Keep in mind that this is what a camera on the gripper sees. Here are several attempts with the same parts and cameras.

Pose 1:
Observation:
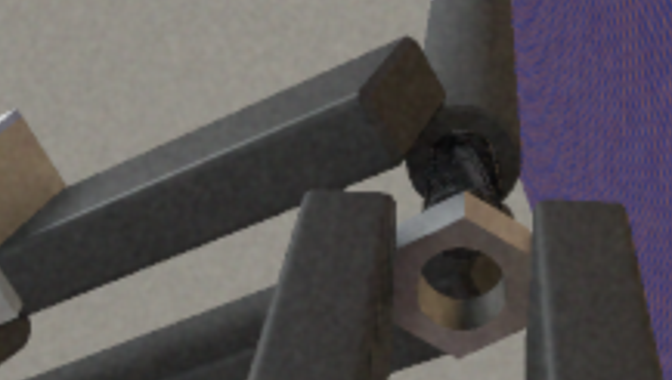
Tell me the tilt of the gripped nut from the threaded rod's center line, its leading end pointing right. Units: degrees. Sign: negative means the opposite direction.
0.0
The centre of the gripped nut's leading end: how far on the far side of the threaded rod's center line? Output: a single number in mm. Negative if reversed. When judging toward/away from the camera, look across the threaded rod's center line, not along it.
3
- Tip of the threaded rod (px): (460, 225)
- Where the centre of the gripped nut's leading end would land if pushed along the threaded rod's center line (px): (462, 258)

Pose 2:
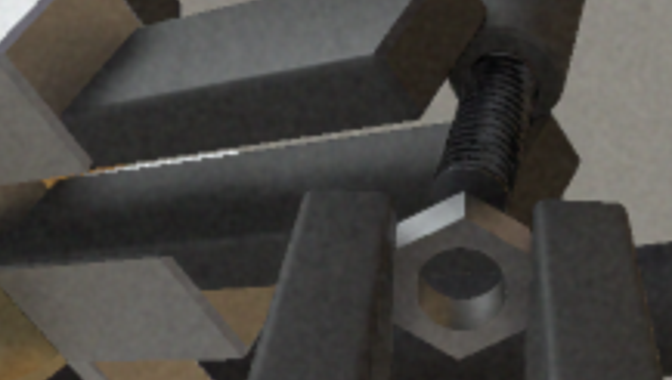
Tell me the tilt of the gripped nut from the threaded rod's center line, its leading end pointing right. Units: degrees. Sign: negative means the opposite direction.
-5.3
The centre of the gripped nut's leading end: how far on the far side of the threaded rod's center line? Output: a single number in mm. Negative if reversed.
6
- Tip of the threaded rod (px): (469, 198)
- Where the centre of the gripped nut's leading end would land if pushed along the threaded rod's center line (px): (467, 241)

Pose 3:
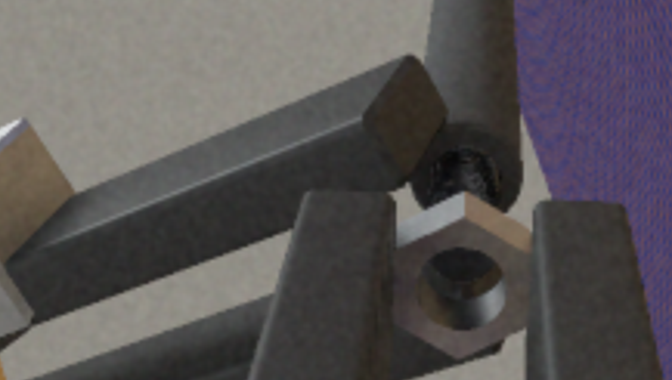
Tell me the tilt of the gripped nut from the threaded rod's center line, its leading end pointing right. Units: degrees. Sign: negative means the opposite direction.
0.0
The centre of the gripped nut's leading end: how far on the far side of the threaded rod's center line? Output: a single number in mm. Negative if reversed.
0
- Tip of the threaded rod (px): (462, 248)
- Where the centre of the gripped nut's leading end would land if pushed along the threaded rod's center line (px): (462, 248)

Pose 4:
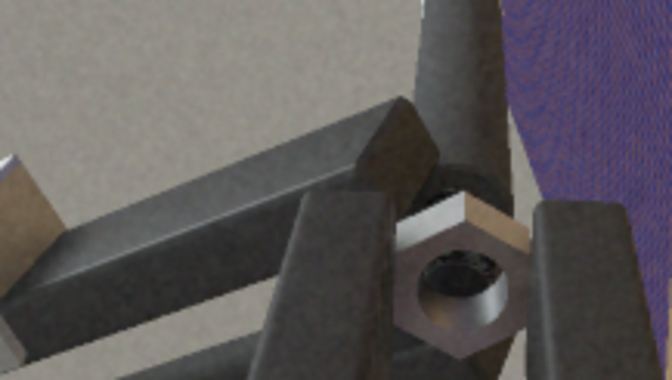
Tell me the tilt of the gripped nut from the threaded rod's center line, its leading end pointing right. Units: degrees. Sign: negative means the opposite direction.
-1.4
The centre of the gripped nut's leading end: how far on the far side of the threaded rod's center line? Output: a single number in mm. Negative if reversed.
-5
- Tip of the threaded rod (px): (455, 296)
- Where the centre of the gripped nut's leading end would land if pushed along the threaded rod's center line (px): (461, 251)
